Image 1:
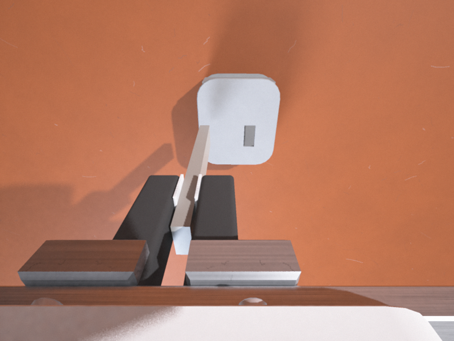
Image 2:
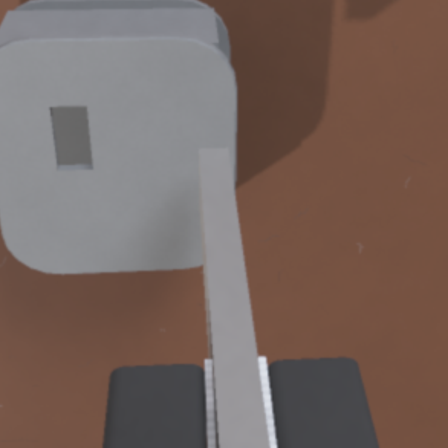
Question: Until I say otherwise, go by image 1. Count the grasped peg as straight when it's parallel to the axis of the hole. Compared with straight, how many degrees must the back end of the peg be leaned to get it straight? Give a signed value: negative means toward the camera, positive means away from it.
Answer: -3°

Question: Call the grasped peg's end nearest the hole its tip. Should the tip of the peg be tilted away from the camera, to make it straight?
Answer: Yes

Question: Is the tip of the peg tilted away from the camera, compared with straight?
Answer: No

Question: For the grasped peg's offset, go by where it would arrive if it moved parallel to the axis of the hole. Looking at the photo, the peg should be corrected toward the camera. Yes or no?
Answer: No

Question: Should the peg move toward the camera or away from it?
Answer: away

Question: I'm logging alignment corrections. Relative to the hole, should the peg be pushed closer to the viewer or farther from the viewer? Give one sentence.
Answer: It should be pushed farther from the viewer.

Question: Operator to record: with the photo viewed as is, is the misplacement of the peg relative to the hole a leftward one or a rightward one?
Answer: Leftward

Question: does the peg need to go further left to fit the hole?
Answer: no
